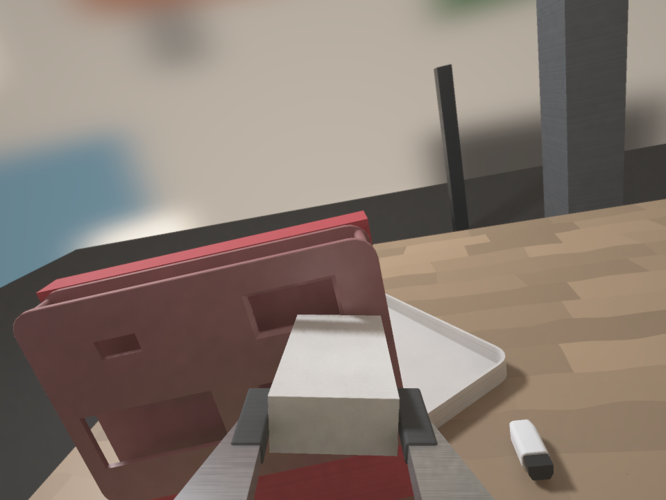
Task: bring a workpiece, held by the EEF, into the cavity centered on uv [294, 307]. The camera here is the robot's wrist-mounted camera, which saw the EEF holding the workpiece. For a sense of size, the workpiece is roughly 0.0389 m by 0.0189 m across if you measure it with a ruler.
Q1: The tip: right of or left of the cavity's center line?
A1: right
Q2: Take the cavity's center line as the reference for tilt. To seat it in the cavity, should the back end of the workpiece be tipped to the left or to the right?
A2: right
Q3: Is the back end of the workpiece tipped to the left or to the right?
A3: left
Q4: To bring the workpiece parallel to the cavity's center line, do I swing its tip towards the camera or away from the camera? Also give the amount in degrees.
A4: towards, 8.7 degrees
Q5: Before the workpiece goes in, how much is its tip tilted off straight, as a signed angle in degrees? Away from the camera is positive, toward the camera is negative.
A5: +8.7°
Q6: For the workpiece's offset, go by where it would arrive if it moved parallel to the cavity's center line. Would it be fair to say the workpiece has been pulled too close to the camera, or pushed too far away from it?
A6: pushed
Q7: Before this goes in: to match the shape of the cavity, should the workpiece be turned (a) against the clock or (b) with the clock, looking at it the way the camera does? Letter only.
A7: a
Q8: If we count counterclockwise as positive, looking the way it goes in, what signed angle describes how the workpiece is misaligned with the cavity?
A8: -12.4°
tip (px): (338, 334)
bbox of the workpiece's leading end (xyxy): [297, 314, 380, 353]
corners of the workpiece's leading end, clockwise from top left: (297, 314), (380, 315), (379, 353), (298, 352)
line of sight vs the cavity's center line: 27.4 degrees
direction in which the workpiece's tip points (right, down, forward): [0.04, -0.18, 0.98]
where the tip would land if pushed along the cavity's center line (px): (338, 330)
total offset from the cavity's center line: 24 mm
